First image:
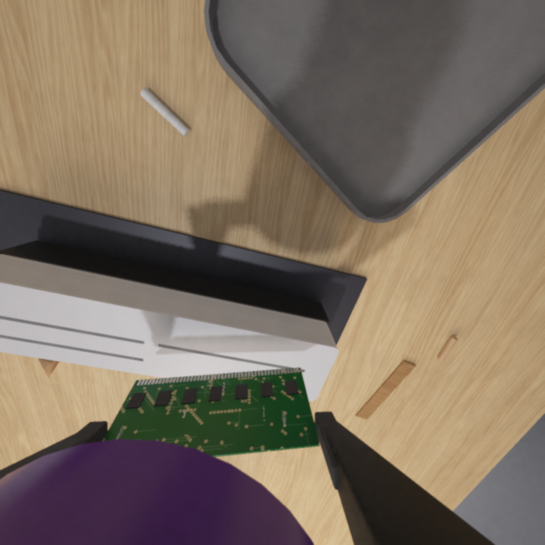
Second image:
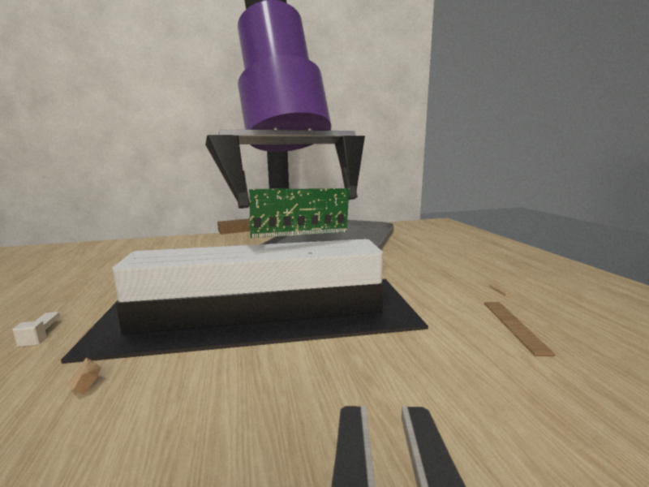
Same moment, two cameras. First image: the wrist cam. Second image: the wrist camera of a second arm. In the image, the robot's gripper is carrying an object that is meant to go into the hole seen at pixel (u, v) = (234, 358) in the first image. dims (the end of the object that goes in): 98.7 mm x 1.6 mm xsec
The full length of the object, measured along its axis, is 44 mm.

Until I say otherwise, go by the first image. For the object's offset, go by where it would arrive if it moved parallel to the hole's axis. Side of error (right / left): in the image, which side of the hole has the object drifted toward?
Left
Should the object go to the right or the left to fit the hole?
It should go to the right.
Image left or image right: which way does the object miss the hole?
Image left
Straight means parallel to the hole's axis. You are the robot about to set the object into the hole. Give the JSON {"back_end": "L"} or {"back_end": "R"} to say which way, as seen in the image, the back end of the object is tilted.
{"back_end": "R"}
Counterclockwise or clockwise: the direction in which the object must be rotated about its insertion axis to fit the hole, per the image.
clockwise
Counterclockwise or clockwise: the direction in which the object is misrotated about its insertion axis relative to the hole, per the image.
counterclockwise
